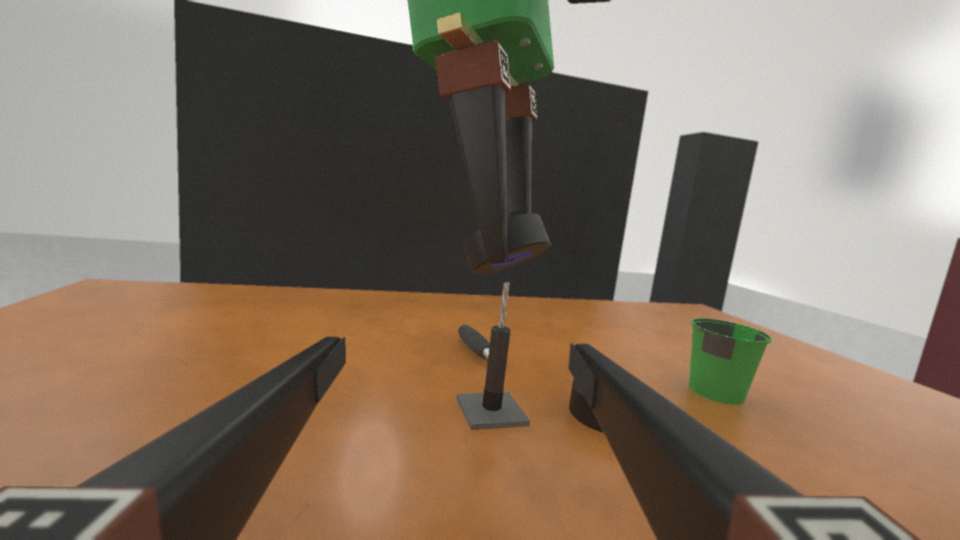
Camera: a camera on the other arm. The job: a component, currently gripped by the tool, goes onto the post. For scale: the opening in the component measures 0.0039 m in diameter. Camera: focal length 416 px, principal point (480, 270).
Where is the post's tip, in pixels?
(506, 282)

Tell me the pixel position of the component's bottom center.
(511, 259)

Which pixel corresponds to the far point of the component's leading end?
(516, 264)

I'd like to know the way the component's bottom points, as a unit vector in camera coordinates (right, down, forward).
[0.33, 0.93, -0.18]

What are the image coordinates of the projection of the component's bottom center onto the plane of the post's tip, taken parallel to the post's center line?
(509, 282)

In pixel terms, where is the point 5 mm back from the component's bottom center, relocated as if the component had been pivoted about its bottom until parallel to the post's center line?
(513, 250)

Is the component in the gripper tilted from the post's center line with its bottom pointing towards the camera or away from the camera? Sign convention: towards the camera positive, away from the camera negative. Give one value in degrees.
+19.7

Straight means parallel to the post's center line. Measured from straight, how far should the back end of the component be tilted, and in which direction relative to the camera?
19.7°, toward the camera

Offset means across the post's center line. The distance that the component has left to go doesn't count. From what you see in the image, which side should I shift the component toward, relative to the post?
The left

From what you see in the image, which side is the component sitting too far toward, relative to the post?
The right

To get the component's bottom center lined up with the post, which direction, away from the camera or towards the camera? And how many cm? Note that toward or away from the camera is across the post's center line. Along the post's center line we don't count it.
Can't tell exactly from this view: somewhere between 0.90 cm towards and 0.30 cm away. I'd look again from closer, or from another side.
